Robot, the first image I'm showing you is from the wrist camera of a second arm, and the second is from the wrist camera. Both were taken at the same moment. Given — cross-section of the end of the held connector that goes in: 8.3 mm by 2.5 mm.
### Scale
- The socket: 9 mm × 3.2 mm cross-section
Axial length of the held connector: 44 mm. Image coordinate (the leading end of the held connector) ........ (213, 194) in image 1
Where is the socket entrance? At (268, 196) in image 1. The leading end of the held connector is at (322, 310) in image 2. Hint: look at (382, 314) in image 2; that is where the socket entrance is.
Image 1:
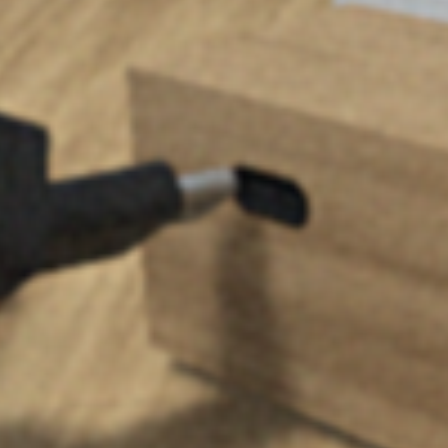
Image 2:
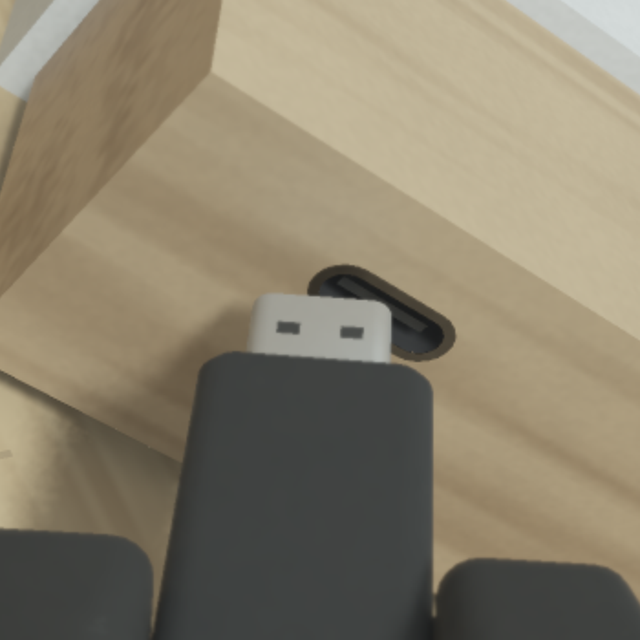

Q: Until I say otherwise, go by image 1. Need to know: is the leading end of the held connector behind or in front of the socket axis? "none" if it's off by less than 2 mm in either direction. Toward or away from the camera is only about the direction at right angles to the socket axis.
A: behind
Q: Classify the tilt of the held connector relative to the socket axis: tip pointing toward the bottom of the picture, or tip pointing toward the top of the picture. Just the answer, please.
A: down
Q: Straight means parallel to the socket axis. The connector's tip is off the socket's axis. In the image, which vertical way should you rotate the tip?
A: Up
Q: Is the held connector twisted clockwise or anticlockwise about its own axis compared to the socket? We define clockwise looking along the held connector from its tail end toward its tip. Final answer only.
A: anticlockwise
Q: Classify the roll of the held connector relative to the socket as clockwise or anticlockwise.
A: anticlockwise
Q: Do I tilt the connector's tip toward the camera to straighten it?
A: No.
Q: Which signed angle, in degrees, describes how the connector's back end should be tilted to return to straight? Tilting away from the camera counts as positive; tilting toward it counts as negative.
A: -2°
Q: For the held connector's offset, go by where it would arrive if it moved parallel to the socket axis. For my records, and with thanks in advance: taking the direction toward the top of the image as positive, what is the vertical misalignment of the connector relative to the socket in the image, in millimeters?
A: +1.7 mm
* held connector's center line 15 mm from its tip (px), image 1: (65, 225)
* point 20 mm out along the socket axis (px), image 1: (81, 261)
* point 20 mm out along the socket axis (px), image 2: (376, 585)
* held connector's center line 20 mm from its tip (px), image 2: (300, 565)
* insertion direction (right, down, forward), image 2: [0.02, -0.63, 0.78]
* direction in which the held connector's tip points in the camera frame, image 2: [0.03, -0.55, 0.84]
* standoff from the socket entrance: 2.5 mm
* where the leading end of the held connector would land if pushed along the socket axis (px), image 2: (323, 281)
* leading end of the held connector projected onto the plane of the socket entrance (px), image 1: (234, 186)
